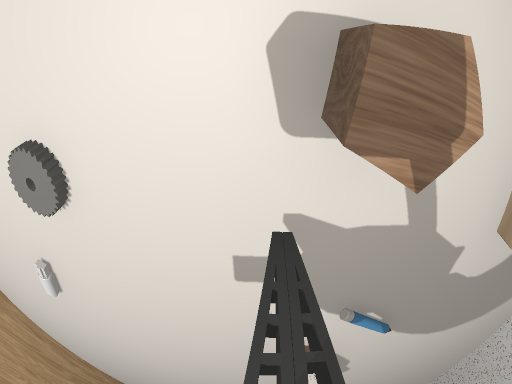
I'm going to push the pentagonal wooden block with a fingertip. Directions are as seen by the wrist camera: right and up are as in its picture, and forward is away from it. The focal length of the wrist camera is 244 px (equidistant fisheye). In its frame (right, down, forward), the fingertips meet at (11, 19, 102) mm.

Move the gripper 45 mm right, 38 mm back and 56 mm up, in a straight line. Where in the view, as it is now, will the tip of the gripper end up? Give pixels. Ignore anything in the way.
(419, 82)

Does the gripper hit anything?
Yes.

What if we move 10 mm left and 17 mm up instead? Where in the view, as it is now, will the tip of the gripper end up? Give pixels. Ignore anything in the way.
(257, 195)

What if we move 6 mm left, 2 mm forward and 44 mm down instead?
(265, 324)
